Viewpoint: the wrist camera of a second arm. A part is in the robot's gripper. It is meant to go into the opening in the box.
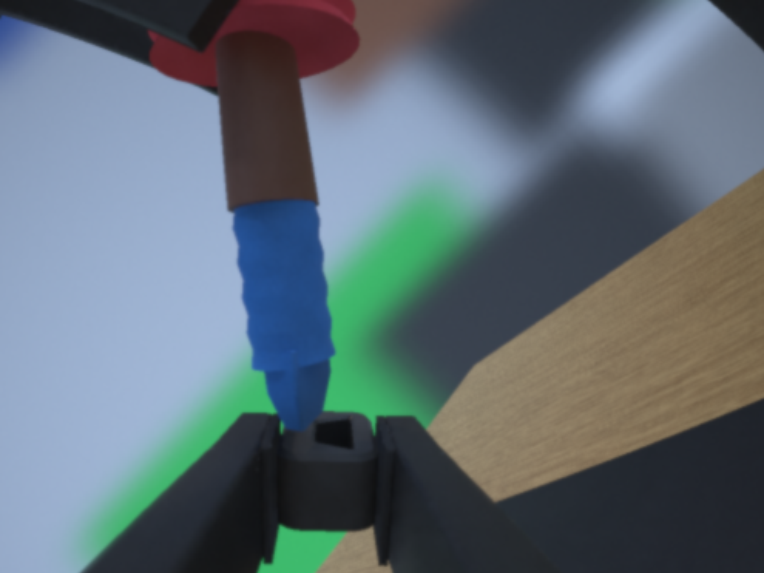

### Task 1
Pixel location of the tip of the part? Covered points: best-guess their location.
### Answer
(302, 421)
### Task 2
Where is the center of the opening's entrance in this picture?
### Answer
(334, 430)
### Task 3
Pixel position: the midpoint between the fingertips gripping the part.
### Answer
(269, 39)
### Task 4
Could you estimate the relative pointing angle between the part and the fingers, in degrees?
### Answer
51.3
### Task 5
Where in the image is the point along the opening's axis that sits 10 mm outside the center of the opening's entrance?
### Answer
(335, 385)
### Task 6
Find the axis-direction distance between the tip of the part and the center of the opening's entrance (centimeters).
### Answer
0.48
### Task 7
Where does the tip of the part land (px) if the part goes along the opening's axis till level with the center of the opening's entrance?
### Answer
(302, 444)
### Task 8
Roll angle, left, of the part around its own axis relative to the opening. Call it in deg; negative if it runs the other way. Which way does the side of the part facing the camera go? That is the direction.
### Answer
14.1
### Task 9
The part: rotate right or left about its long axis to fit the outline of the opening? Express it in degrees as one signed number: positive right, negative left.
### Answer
14.1
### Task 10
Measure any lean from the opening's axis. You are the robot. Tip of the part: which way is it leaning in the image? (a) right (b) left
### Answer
a
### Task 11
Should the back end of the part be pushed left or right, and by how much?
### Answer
Right, 7.7°
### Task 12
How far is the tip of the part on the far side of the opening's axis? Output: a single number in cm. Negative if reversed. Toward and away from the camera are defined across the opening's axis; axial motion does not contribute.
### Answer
-1.00
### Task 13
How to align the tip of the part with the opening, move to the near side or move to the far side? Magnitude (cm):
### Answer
1.00 cm to the far side
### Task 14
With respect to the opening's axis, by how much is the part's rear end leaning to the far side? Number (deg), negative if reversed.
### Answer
1.2
